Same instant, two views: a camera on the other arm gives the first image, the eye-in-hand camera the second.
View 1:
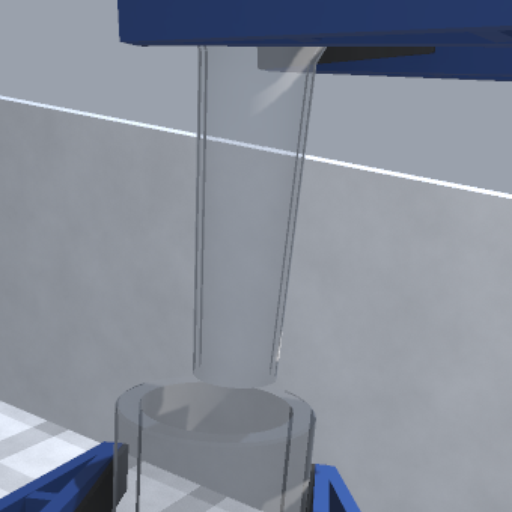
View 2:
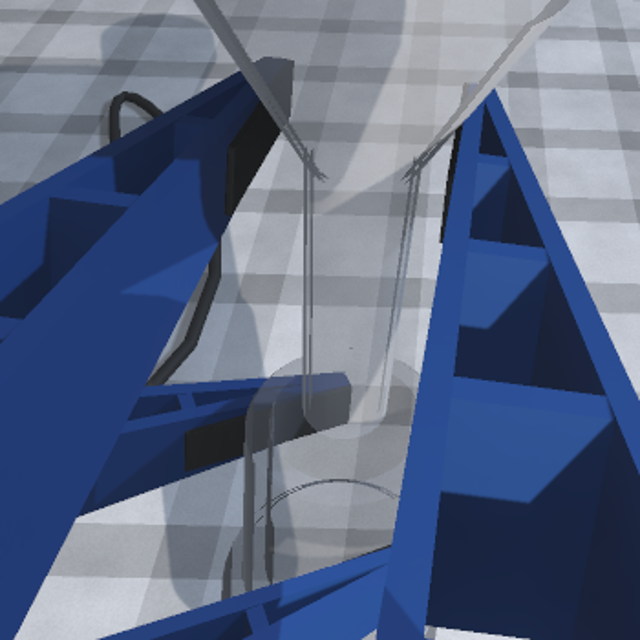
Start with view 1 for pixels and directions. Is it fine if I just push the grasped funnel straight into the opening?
Yes. It's lined up and straight, so guide it straight in.
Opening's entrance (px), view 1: [217, 405]
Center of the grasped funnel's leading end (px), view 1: [234, 375]
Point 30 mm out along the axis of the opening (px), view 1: [232, 182]
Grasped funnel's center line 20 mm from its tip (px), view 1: [245, 224]
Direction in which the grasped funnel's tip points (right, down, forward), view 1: [-0.10, 0.94, 0.33]
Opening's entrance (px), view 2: [346, 418]
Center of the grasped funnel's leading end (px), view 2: [345, 405]
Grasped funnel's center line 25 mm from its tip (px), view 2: [356, 257]
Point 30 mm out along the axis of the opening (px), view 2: [359, 245]
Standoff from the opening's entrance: 5.1 mm
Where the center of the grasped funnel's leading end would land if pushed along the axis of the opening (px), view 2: [343, 433]
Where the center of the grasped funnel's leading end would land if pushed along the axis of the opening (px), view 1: [232, 410]
